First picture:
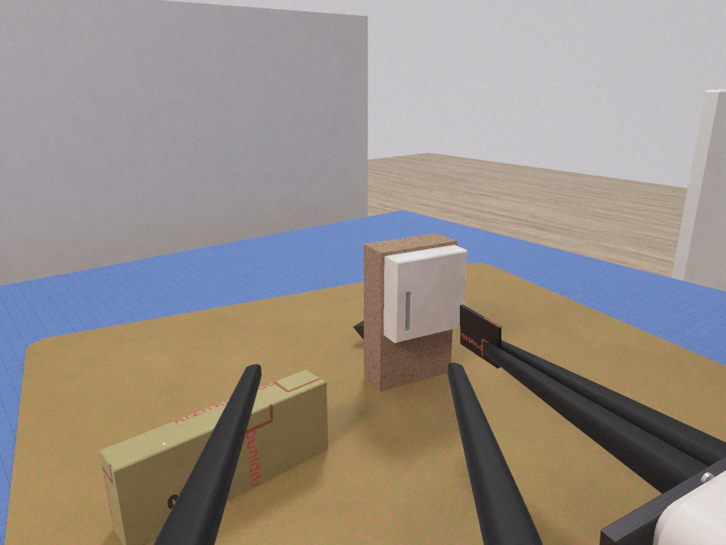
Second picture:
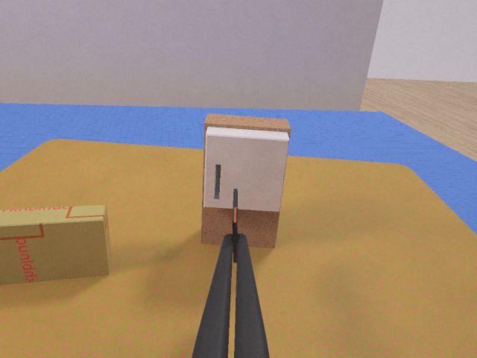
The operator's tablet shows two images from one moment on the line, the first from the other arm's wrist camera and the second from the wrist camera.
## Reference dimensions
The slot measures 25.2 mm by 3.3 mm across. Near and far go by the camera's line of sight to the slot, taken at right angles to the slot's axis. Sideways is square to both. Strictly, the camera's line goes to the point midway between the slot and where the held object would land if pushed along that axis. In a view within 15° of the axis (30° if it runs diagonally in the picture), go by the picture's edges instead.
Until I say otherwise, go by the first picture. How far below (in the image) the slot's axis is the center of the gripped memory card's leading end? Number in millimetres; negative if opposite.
-10.1
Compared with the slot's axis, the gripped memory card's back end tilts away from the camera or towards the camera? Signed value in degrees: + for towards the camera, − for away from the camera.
-1
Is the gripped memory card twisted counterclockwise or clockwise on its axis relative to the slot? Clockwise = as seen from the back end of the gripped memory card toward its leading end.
Counterclockwise
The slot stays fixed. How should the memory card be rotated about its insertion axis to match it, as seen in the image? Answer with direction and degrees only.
clockwise 5 degrees
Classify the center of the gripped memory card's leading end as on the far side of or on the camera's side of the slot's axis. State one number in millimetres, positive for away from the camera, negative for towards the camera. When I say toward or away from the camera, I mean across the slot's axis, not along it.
+7.9
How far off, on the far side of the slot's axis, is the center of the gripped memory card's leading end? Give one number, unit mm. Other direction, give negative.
+7.9
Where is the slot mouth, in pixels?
(408, 311)
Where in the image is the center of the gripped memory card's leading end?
(461, 324)
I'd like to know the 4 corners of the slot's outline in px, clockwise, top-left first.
(406, 292), (411, 291), (410, 330), (405, 331)
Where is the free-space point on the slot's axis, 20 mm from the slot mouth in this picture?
(426, 323)
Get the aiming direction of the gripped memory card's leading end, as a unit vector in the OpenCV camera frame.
[-0.47, -0.31, 0.83]
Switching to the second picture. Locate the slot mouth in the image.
(217, 182)
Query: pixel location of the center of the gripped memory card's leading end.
(236, 207)
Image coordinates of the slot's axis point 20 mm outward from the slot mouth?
(215, 197)
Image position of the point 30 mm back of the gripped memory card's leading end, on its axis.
(235, 240)
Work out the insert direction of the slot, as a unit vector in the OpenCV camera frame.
[0.01, -0.43, 0.90]
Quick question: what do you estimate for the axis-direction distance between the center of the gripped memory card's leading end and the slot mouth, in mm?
35.6 mm
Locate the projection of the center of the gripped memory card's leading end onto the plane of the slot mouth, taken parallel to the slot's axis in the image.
(237, 179)
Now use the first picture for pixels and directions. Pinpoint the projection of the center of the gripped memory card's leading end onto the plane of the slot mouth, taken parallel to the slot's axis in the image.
(425, 302)
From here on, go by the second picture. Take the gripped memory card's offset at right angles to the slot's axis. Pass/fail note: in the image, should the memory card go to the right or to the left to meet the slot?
To the left
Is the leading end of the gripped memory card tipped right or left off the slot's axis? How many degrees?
0 degrees
